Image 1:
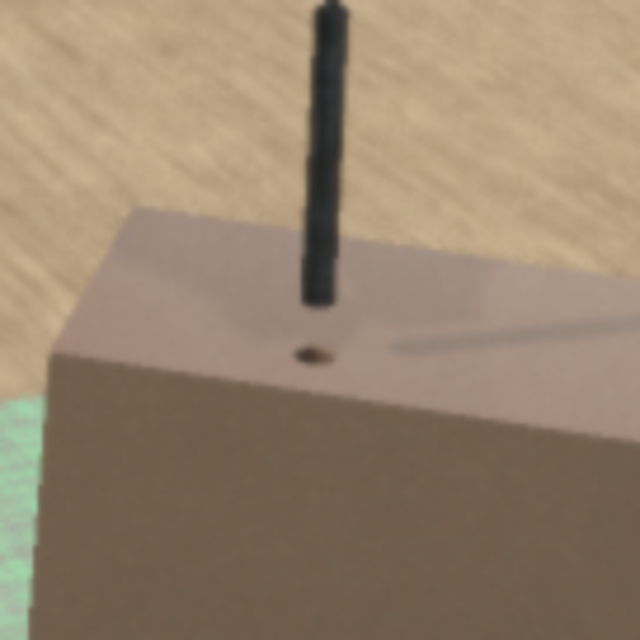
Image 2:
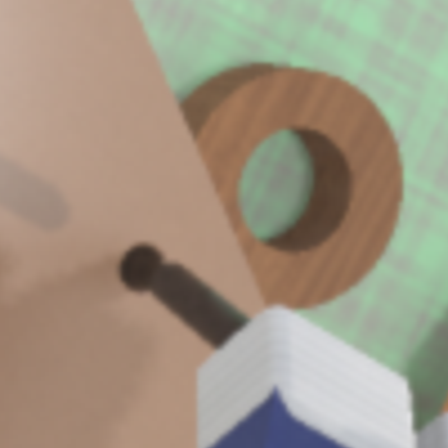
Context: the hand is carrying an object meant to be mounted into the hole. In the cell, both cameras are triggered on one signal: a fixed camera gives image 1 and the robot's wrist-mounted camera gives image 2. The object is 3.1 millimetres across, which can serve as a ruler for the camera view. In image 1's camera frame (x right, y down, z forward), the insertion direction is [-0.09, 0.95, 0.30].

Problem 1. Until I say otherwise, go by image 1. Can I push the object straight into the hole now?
No. Swing the object's rear end 3 deg right and 7 deg towards the camera, pivoting on its leading end. Then push it straight in.
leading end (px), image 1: (317, 304)
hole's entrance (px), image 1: (314, 355)
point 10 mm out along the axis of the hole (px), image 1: (325, 251)
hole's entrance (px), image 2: (142, 268)
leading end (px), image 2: (169, 282)
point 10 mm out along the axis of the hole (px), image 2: (198, 290)
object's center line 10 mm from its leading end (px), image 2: (218, 322)
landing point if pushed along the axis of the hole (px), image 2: (143, 271)
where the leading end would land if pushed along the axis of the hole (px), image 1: (312, 355)
